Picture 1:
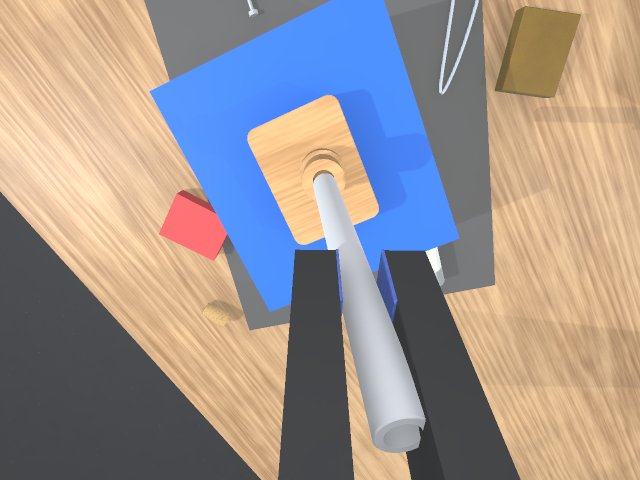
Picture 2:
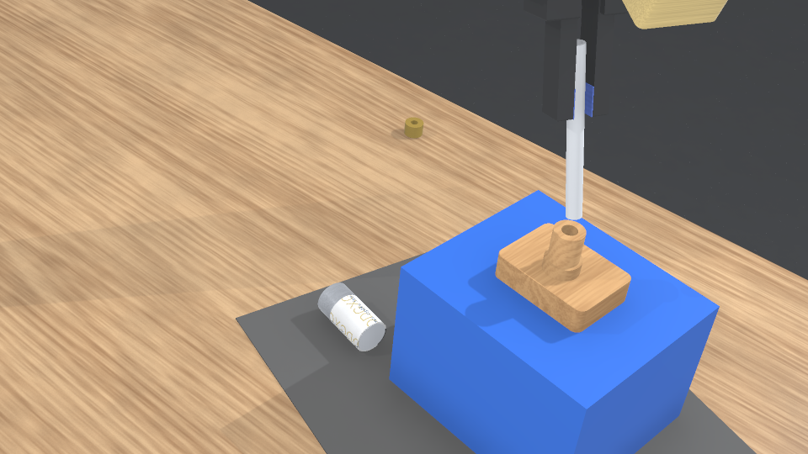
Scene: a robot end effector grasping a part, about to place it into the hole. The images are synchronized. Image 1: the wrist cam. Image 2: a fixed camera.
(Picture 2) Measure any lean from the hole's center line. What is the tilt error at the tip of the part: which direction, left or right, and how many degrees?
Right, 10°
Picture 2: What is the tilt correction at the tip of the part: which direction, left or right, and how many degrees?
Left, 10°
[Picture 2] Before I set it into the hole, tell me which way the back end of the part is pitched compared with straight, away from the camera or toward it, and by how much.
Away from the camera by 6°
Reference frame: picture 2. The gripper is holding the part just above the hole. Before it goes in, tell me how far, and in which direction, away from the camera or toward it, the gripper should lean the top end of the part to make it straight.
6 degrees, toward the camera
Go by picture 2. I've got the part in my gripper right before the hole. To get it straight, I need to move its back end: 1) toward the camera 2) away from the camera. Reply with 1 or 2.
1
